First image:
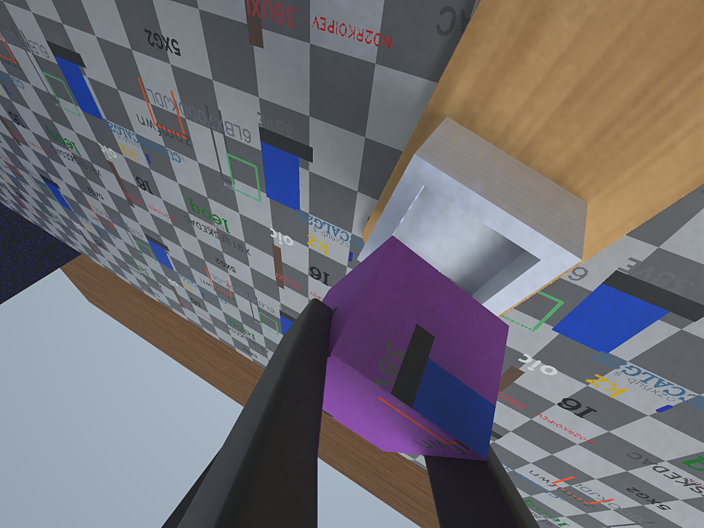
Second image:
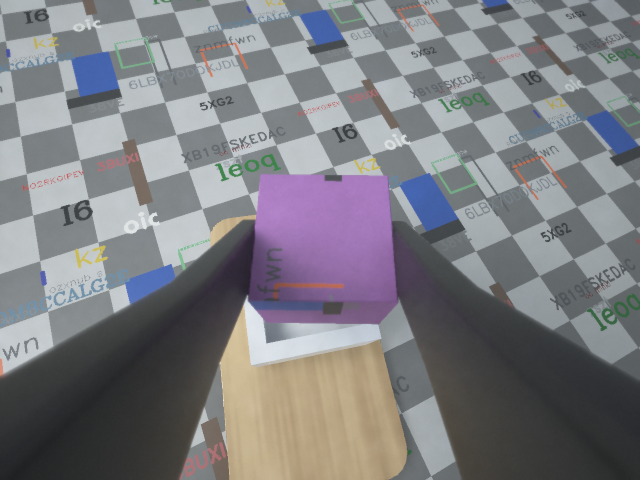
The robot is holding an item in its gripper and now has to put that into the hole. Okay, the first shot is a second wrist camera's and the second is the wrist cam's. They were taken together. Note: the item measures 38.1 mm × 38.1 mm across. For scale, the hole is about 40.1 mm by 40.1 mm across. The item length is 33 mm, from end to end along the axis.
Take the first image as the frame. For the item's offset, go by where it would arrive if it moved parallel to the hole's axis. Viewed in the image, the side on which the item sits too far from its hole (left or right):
Left

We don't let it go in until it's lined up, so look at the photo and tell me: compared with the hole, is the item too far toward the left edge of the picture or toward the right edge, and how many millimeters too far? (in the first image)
Toward the left edge, 4.0 mm

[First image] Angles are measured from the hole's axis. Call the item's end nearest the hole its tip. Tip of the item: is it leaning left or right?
Left.

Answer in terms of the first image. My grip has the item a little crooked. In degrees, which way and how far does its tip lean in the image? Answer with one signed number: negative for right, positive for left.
5.3°

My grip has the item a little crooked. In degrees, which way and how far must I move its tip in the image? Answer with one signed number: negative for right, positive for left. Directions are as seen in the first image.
-5.3°

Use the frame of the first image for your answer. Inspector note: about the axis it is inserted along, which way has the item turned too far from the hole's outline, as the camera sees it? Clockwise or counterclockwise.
clockwise

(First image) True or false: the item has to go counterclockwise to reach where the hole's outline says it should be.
True.

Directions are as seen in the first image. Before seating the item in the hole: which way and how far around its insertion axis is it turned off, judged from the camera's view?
clockwise 12.2°

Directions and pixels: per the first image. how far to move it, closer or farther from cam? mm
farther, 1.9 mm

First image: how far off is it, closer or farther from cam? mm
closer, 1.9 mm

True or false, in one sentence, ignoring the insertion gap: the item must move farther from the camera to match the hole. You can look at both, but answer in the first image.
True, it must move farther from the camera.

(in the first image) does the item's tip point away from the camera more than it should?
no
